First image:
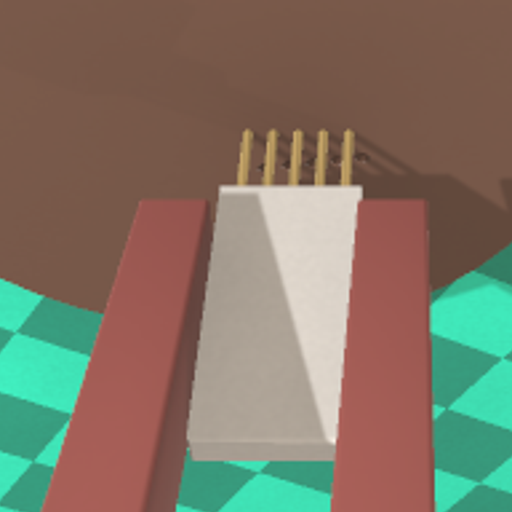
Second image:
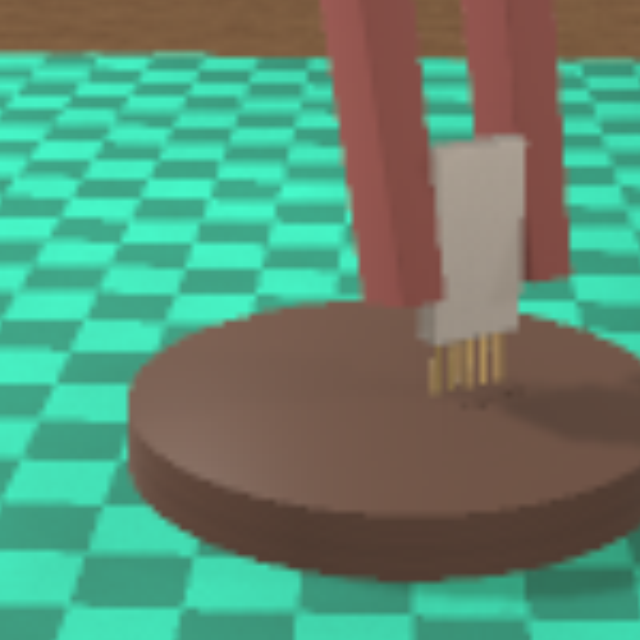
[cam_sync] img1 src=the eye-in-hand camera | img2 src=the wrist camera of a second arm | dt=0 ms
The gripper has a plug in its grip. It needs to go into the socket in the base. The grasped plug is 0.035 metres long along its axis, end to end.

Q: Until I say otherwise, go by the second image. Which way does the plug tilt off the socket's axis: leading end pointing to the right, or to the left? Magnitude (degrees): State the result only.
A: 0 deg
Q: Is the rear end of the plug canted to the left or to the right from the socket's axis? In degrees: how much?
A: 0 deg
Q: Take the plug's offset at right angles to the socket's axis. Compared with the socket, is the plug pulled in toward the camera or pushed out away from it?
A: Pushed out
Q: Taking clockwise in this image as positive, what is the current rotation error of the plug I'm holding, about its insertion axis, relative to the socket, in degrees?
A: +10°
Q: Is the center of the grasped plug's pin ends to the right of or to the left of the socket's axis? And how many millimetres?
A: Left, 3.8 mm
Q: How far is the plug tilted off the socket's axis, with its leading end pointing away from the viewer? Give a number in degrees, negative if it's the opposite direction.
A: +1
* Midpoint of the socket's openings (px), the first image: (313, 163)
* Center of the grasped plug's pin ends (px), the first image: (298, 133)
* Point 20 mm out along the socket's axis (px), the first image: (299, 332)
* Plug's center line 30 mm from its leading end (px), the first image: (272, 400)
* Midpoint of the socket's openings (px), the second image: (495, 398)
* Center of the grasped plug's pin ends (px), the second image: (467, 386)
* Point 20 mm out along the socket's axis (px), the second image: (500, 259)
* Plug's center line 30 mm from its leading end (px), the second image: (474, 177)
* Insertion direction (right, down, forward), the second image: [0.00, 0.94, 0.33]
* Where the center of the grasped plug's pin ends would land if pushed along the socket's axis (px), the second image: (467, 387)
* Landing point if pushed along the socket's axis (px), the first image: (298, 132)
